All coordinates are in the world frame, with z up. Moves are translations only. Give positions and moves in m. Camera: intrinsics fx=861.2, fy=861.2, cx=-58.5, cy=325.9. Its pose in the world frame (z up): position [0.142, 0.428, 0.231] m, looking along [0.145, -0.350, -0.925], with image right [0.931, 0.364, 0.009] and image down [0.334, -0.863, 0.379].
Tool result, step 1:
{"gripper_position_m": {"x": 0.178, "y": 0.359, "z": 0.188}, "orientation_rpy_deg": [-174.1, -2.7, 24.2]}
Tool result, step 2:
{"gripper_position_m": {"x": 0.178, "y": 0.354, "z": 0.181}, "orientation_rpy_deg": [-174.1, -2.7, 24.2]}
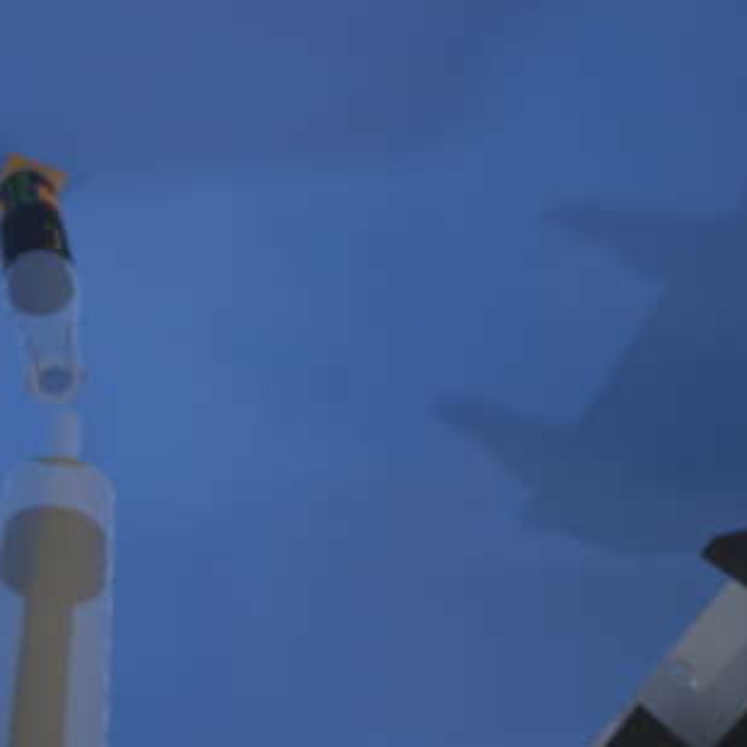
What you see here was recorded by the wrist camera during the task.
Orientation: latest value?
[-174.1, -2.7, 24.2]

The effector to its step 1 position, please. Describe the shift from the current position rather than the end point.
{"x": 0.000, "y": 0.005, "z": 0.007}

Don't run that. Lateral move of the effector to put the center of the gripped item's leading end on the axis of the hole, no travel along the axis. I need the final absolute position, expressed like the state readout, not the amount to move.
{"x": 0.181, "y": 0.348, "z": 0.180}

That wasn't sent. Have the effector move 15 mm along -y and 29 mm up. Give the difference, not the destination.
{"x": 0.000, "y": -0.015, "z": 0.029}
